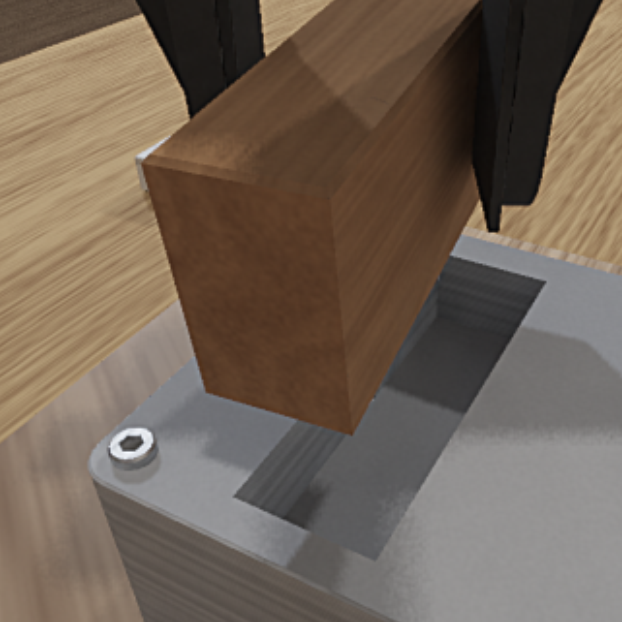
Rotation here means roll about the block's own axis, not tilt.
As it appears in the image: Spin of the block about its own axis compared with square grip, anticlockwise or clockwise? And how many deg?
clockwise, 22 degrees
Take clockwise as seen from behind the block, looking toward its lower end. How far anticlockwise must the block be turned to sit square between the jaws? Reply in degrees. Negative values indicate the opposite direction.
22
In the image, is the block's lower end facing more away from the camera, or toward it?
away
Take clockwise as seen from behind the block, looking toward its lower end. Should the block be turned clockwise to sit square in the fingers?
no
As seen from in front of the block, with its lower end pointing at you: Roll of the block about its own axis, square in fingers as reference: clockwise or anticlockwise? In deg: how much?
anticlockwise, 22 degrees
